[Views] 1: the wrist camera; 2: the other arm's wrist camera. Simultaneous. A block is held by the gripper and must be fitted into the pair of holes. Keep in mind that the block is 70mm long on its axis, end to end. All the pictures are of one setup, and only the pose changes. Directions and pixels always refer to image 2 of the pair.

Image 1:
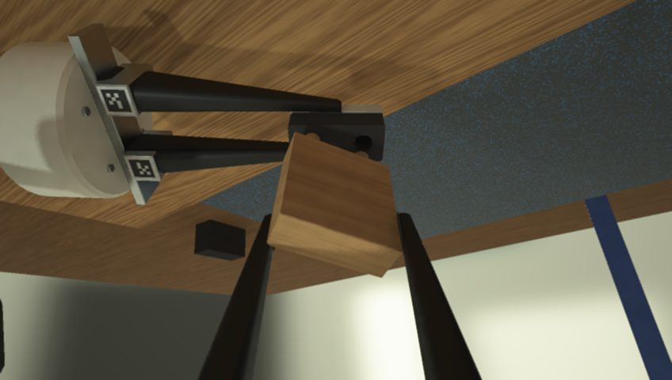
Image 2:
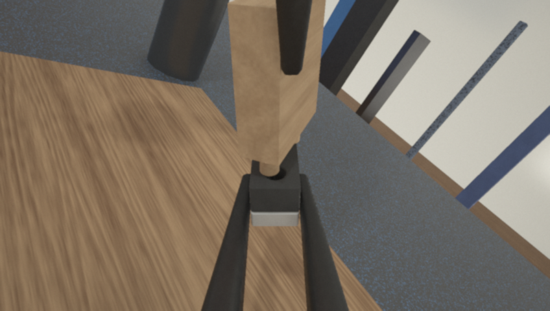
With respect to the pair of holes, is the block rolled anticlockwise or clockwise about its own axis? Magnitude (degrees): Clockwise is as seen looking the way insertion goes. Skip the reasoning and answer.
clockwise, 23°
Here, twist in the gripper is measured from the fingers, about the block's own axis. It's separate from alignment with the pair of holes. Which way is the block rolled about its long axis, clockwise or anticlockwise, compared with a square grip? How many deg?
clockwise, 23°

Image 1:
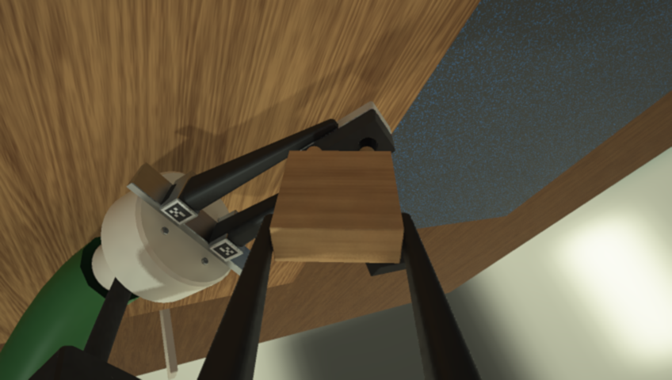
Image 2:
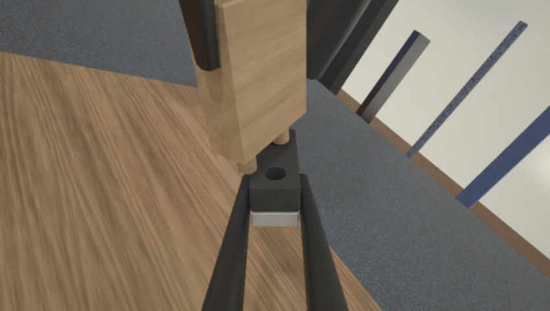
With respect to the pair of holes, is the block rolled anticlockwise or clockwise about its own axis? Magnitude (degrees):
clockwise, 34°
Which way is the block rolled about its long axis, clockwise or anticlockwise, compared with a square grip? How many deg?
0°
